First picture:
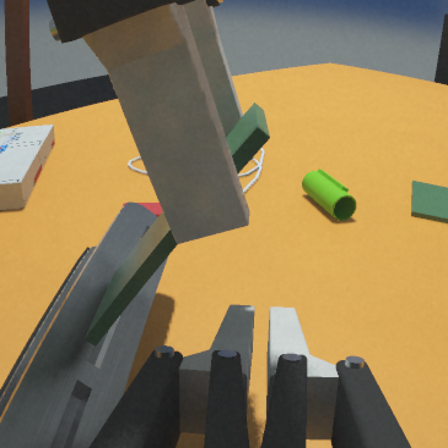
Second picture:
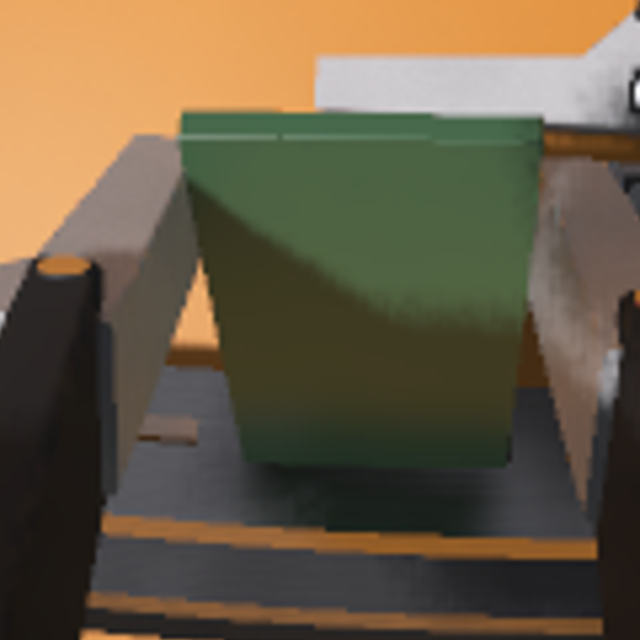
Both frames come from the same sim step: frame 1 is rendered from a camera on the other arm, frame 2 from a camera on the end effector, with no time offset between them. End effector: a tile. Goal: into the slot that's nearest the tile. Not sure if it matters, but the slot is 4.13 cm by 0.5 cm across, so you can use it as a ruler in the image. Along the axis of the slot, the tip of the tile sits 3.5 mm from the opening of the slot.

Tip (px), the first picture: (105, 306)
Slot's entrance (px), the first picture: (109, 322)
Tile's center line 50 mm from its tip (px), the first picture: (199, 189)
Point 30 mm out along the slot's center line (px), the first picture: (163, 263)
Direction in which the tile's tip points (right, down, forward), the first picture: [-0.66, 0.68, 0.31]
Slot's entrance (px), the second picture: (381, 443)
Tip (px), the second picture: (375, 456)
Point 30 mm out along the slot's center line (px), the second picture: (390, 335)
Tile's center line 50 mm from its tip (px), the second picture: (366, 267)
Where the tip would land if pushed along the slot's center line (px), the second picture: (374, 467)
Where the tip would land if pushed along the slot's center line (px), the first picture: (99, 313)
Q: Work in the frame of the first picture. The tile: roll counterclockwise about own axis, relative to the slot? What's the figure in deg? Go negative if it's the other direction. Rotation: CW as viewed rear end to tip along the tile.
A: 0
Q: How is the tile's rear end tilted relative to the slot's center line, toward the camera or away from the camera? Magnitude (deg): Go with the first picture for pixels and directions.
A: Away, 3°
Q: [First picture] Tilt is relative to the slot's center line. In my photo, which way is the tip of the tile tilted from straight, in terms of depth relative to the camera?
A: Toward the camera
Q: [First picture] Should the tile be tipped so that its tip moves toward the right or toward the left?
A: Its tip should move toward the left.
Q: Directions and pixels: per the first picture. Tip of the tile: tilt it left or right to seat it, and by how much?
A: Left by 3°
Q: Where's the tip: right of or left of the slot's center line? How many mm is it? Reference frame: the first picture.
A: Left, 4 mm
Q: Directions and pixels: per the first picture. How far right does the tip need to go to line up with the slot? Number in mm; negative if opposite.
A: 4
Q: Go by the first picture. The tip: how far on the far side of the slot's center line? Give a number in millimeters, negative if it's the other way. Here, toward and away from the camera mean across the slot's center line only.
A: 0
